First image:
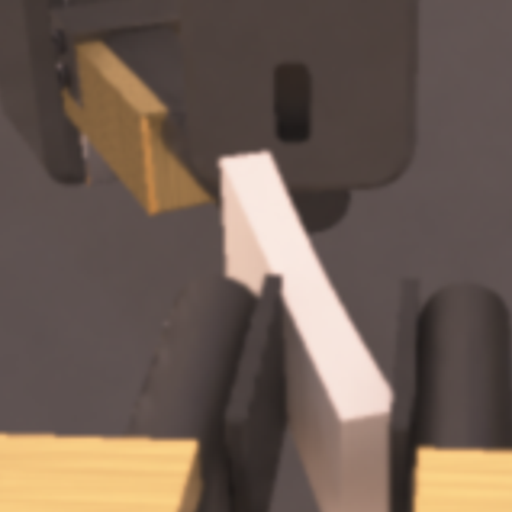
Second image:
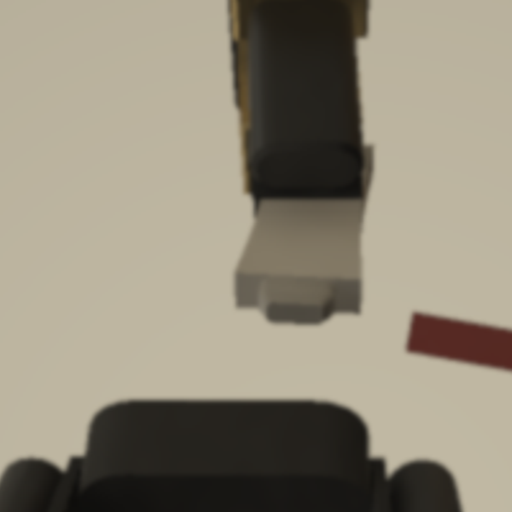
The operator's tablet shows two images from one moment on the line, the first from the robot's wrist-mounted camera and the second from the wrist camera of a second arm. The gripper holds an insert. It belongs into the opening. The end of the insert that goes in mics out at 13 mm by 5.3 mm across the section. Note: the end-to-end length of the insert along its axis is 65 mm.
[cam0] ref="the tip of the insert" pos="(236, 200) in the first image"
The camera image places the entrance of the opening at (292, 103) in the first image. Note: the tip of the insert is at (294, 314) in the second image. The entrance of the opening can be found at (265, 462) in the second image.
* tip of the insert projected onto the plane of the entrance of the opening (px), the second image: (292, 427)
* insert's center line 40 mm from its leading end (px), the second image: (312, 210)
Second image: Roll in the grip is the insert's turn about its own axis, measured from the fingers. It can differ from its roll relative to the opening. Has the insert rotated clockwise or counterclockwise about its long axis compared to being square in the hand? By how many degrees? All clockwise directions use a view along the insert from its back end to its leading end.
clockwise, 1°
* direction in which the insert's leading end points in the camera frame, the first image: [-0.32, -0.59, 0.74]
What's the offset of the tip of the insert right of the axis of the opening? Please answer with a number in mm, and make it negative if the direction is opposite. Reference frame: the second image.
+4.2
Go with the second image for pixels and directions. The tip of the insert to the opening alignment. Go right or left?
left
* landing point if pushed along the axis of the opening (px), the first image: (239, 130)
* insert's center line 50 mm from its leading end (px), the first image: (332, 408)
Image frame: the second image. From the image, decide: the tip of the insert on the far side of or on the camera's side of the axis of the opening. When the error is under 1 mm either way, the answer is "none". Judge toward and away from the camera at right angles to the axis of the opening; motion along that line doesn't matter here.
camera's side
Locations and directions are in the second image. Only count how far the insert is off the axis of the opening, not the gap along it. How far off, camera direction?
8.7 mm too close to the camera.
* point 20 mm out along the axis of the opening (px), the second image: (268, 372)
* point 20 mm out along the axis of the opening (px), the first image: (294, 156)
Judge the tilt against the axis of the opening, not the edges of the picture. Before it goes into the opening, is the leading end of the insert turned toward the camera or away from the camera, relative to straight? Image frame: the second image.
toward
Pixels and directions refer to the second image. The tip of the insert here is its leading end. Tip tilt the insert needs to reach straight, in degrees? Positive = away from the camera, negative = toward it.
+14°
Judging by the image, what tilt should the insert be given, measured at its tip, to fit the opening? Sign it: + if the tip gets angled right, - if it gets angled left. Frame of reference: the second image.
5°
